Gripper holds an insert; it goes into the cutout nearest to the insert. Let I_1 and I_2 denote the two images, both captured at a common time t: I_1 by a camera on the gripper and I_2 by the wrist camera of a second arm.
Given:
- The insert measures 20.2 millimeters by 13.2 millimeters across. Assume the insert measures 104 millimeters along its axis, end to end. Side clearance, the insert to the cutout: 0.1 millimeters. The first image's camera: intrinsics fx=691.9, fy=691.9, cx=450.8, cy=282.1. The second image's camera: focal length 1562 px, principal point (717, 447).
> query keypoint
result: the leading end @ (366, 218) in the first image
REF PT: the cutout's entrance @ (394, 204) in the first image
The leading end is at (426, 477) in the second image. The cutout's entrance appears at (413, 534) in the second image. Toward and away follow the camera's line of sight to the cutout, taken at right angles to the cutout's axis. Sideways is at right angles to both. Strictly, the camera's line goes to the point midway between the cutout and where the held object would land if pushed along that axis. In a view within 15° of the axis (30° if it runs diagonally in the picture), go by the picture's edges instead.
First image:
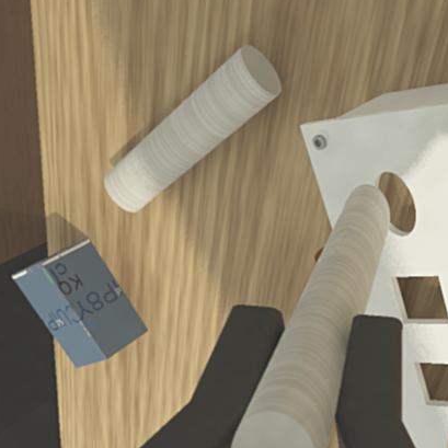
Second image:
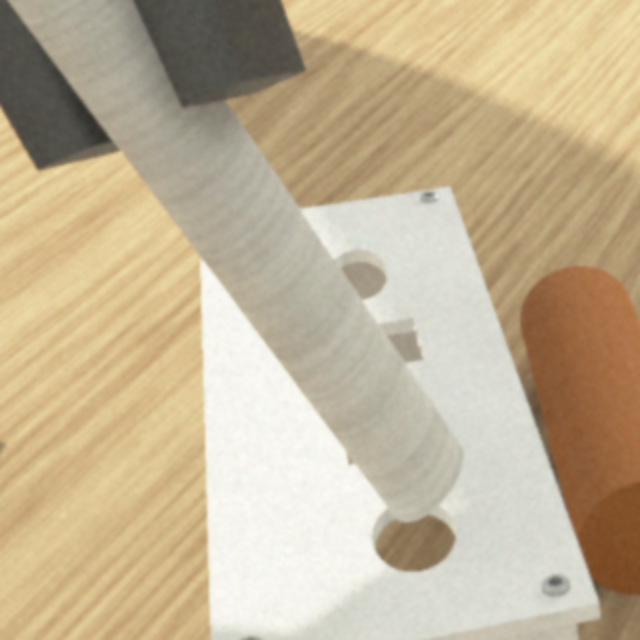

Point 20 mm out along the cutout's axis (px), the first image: (361, 231)
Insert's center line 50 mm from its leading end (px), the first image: (336, 299)
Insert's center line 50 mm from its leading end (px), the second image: (246, 226)
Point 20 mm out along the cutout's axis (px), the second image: (394, 431)
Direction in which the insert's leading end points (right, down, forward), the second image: [0.40, 0.72, 0.57]
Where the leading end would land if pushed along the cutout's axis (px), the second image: (435, 531)
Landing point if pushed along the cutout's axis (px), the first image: (384, 204)

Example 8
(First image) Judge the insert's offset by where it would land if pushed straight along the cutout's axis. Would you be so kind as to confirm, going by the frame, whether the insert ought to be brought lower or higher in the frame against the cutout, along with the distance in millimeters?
Lower, 2.0 mm

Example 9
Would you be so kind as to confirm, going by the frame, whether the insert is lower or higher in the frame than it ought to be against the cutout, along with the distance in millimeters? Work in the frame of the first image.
Higher, 2.0 mm

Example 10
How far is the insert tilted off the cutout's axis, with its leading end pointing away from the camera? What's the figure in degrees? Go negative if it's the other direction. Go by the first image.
+18.7

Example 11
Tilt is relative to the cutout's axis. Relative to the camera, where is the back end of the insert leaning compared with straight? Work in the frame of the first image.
Toward the camera

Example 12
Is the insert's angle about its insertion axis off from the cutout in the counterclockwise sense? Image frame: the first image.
No.

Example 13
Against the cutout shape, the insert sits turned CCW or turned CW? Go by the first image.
CW

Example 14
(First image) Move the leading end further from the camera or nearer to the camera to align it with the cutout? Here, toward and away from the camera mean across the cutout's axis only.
Nearer
